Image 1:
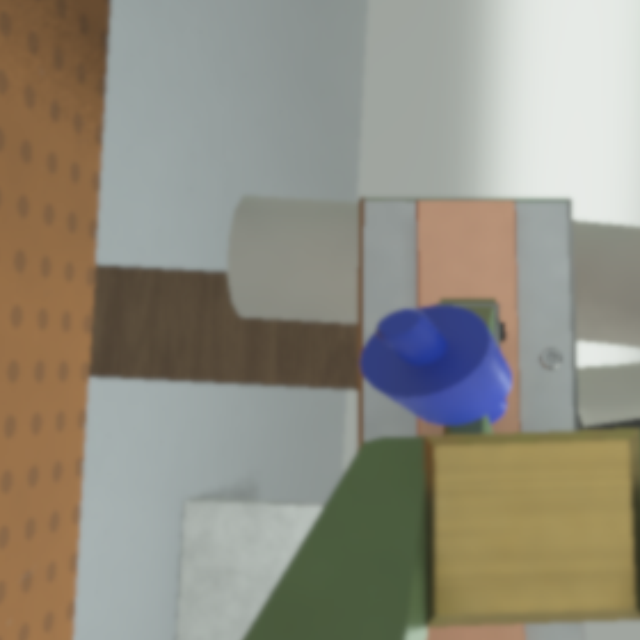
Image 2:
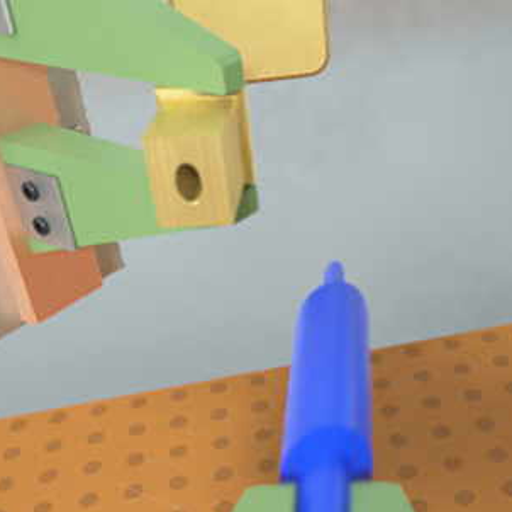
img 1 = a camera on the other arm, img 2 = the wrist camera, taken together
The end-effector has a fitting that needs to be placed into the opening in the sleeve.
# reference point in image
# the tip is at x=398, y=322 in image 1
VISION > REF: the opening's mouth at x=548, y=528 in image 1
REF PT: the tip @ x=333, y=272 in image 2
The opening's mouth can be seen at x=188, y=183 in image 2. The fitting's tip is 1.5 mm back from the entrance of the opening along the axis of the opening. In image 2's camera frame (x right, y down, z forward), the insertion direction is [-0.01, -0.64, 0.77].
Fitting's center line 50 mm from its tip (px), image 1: x=461, y=388
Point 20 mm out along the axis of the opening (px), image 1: x=557, y=530
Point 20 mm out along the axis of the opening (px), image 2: x=165, y=242
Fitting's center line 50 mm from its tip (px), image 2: x=325, y=480
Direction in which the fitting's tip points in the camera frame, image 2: [-0.01, -0.64, 0.77]
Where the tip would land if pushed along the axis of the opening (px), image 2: x=333, y=267
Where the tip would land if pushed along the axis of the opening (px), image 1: x=395, y=319

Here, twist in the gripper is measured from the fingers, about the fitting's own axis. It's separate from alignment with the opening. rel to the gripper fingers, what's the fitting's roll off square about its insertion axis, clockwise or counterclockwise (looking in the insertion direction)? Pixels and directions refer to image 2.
clockwise

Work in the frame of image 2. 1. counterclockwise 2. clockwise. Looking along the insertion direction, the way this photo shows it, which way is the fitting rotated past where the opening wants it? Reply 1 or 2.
2

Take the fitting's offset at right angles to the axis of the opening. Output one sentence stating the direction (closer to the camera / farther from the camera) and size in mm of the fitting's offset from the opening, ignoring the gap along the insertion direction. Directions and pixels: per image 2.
The fitting is 9 mm farther from the camera.

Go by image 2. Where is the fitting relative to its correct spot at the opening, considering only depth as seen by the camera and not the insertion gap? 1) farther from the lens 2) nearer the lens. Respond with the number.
1

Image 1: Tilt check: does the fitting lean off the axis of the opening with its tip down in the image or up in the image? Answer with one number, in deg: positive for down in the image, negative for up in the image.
0
